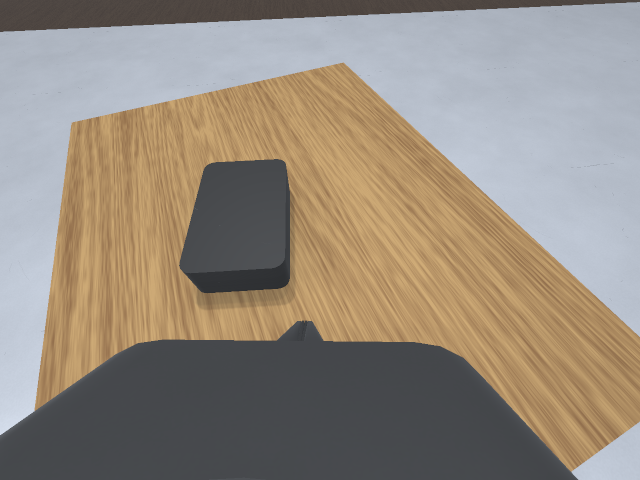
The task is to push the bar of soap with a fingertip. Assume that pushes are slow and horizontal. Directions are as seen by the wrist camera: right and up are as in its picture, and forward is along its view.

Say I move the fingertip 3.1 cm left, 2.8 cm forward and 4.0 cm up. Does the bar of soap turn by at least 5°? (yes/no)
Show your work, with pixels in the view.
The push goes from (304, 325) to (256, 246).
In the view, it goes mostly up.
The center of mass is at (244, 220). Projected to the push's height, it's at (247, 228).
The push's line passes through the center of mass.
Pushing up, through the center of mass, slides it with almost no turn.
Answer: no
